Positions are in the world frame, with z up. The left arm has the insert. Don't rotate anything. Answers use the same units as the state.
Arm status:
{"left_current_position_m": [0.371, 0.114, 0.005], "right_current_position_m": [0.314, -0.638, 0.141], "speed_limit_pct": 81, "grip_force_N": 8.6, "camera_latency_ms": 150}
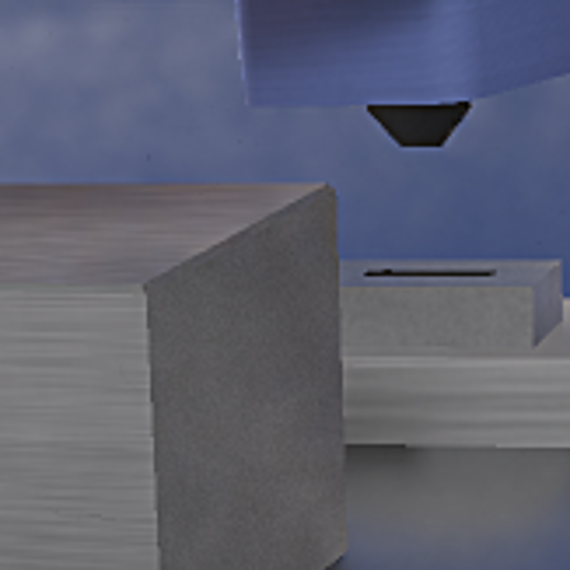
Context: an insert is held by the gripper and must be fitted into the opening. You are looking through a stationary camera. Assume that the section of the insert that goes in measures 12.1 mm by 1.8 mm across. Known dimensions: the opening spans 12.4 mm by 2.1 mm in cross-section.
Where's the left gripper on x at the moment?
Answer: 0.371
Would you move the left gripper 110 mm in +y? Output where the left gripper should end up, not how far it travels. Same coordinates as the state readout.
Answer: [0.371, 0.224, 0.005]
